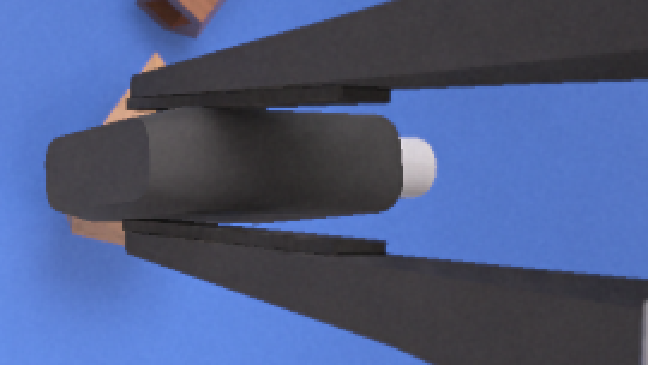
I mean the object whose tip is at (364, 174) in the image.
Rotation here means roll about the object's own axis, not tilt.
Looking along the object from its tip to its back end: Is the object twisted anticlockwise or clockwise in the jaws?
clockwise
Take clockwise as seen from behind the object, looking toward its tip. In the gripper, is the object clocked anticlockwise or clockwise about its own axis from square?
anticlockwise
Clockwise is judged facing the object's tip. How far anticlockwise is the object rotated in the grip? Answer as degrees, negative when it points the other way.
-7
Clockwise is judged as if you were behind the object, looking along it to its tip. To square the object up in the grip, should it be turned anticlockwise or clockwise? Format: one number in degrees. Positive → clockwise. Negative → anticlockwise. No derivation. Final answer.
7
